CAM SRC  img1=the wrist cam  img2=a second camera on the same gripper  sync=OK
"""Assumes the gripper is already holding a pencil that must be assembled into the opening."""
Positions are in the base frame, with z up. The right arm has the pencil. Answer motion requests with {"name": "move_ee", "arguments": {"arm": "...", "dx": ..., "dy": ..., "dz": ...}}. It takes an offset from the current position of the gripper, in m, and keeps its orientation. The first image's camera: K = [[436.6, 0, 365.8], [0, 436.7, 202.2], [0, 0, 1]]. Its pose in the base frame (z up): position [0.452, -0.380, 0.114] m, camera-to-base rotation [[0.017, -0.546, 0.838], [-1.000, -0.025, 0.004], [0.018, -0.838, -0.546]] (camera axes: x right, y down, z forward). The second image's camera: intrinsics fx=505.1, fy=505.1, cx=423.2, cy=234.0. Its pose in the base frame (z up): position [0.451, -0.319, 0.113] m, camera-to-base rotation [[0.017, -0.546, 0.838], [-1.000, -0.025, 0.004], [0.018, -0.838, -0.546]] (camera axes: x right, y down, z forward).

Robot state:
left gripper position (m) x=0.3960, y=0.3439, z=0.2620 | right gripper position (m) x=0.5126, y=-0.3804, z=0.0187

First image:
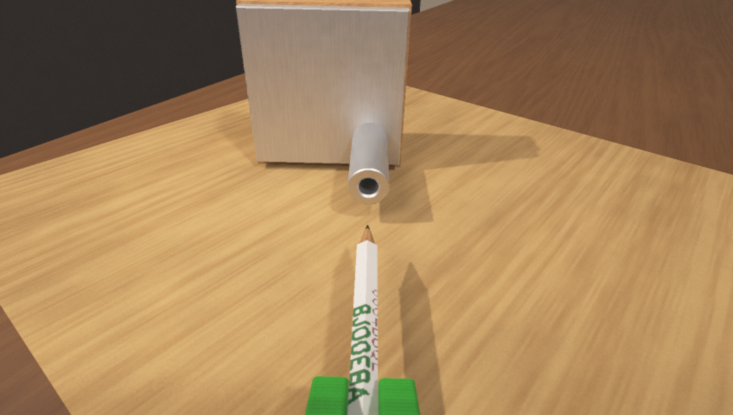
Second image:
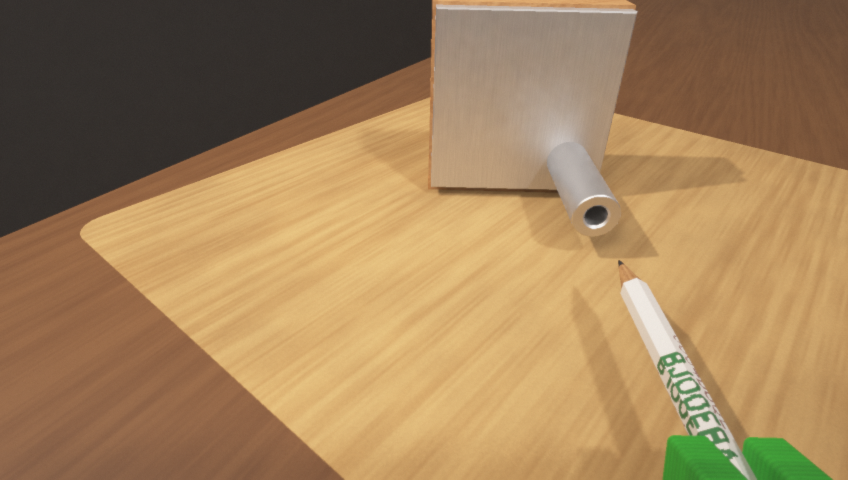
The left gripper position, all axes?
x=0.3960, y=0.3439, z=0.2620
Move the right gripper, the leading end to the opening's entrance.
{"name": "move_ee", "arguments": {"arm": "right", "dx": 0.0269, "dy": 0.0000, "dz": 0.0002}}
